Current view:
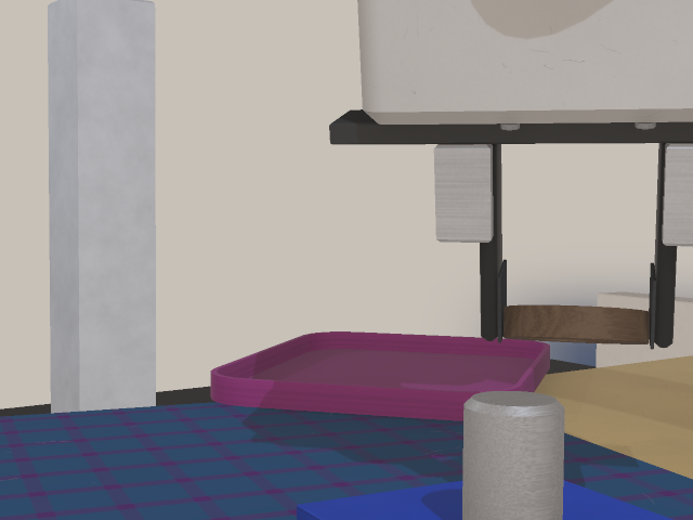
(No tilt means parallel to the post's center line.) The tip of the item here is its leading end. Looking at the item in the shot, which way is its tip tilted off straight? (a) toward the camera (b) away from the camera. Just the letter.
a
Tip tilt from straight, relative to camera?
8.8° toward the camera.
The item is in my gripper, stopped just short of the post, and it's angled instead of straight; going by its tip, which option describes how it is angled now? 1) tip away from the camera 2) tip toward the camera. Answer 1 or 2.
2
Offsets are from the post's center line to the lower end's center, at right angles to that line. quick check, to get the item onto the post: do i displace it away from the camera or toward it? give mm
toward the camera, 41 mm
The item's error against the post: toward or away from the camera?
Away
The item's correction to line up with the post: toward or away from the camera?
Toward
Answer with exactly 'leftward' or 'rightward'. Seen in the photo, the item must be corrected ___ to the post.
leftward
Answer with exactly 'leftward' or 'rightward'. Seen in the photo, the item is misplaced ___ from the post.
rightward
